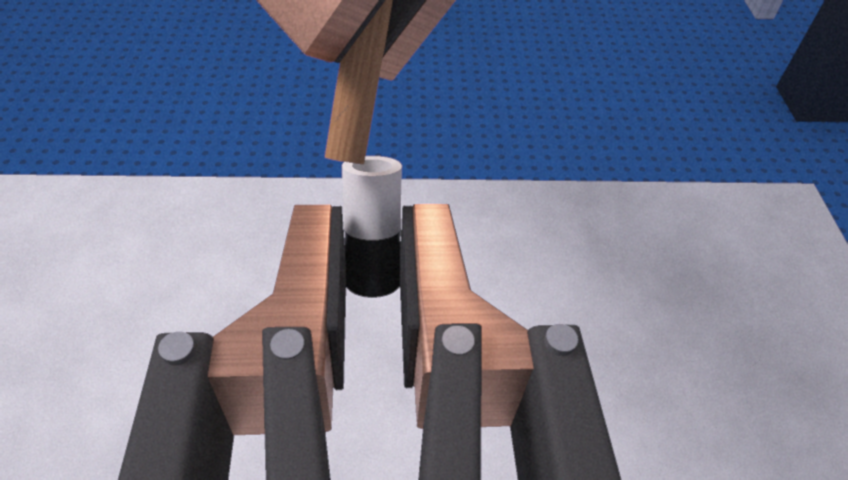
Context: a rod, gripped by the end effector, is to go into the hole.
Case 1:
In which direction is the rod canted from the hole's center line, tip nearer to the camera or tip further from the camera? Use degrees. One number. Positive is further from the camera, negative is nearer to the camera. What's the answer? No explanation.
-15
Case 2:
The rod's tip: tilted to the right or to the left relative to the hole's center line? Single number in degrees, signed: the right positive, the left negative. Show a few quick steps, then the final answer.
Tip at x=344, y=160
20 mm back along its center line: x=365, y=32
If it were straight, that would be at x=340, y=30
The difference has a component of 24.8 px to the right
At about 6.68 px/mm, that's 24.8 / 6.68 = 3.7 mm
Its back end leans asin(3.7 / 20) = 11° that way, so its tip points to the left
Final answer: -11
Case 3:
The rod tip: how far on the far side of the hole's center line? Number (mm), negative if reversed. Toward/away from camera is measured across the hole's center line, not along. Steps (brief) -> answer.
Tip at x=344, y=160, hole at x=372, y=165
Gap along the axis ≈ 4.0 mm
Pushed straight in, it lands at x=345, y=183
Its miss has a component of 18.0 px nearer to the camera
Scale that way ≈ 2.02 px/mm
Offset = 18.0 / 2.02 = 8.9 mm
Final answer: -8.9
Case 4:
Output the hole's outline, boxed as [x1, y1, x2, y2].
[352, 159, 391, 172]
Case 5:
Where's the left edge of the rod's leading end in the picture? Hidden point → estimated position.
x=324, y=156
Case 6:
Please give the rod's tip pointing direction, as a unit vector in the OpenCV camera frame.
[-0.19, 0.97, 0.17]
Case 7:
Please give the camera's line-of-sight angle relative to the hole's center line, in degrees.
71°
